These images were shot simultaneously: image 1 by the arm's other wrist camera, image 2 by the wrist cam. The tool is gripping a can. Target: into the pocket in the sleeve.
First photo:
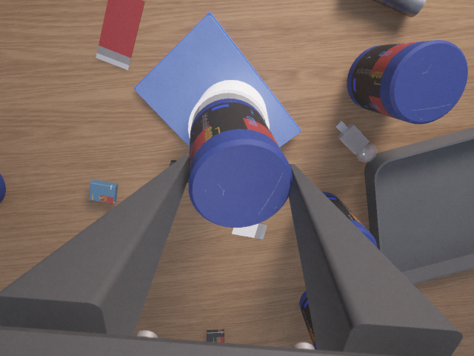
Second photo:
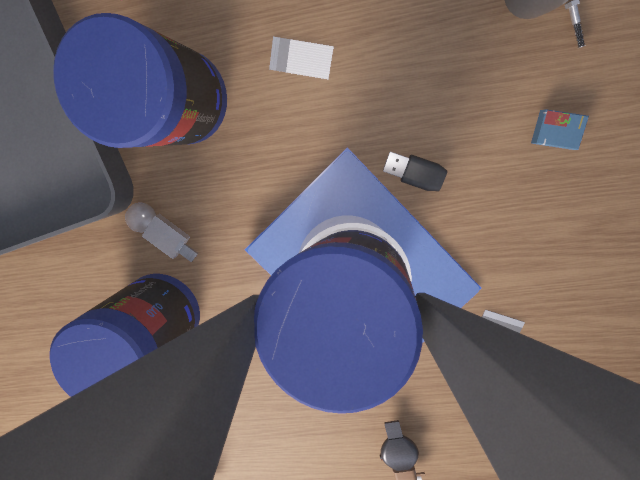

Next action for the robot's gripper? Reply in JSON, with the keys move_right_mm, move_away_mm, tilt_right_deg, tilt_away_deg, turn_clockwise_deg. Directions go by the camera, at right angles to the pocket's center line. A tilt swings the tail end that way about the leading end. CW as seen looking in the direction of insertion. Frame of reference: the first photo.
{"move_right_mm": -0.2, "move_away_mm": -0.5, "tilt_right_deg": -10, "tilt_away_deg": -2, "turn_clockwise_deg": 0}
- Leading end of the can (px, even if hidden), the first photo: (228, 135)
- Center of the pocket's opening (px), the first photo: (228, 131)
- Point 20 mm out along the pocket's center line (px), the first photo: (226, 140)
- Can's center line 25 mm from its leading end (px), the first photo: (232, 150)
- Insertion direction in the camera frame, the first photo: [0.03, -0.45, 0.89]
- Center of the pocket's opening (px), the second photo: (352, 281)
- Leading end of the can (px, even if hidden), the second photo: (353, 284)
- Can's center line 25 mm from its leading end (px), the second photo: (348, 297)
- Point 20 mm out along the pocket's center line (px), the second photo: (355, 293)
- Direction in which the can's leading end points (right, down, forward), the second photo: [0.16, -0.09, 0.98]
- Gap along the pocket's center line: 7 mm
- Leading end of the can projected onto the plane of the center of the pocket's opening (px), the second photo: (352, 280)
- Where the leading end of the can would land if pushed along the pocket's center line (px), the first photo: (228, 131)
